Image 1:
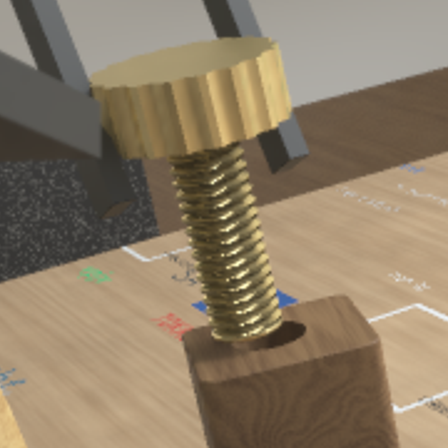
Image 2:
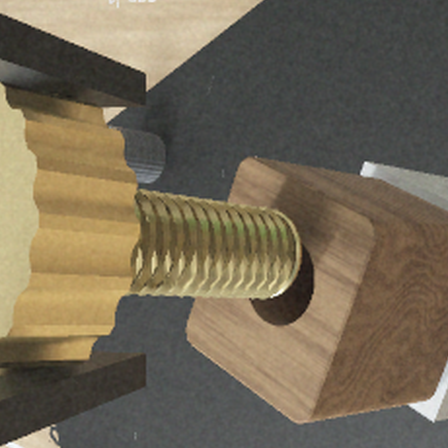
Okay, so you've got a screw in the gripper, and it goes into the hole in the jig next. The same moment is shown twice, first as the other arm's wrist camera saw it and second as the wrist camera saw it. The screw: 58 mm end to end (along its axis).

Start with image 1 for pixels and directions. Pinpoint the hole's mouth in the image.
[269, 335]
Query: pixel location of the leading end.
[247, 328]
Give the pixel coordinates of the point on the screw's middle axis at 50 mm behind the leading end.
[191, 99]
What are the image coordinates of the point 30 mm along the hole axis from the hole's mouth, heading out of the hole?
[240, 202]
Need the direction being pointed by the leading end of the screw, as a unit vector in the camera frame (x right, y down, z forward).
[0.16, 0.89, 0.43]
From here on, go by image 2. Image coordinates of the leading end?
[270, 253]
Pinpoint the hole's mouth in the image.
[279, 279]
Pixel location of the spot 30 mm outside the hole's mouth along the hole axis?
[144, 277]
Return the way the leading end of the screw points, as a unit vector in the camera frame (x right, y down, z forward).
[0.61, 0.08, 0.79]
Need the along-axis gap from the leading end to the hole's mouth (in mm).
3 mm
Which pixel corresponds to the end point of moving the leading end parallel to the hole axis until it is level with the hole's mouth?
[282, 254]
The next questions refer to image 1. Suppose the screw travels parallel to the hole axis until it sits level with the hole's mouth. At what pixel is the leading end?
[250, 342]
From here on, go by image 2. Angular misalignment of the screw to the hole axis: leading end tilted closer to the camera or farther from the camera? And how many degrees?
0°
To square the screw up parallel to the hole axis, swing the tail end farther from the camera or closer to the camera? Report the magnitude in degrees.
0°
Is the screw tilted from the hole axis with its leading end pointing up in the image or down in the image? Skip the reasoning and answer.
down
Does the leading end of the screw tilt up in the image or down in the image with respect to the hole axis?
down
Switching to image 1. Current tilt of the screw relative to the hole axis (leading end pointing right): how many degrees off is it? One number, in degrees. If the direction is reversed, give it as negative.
1
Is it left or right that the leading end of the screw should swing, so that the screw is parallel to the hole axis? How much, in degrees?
left, 1°
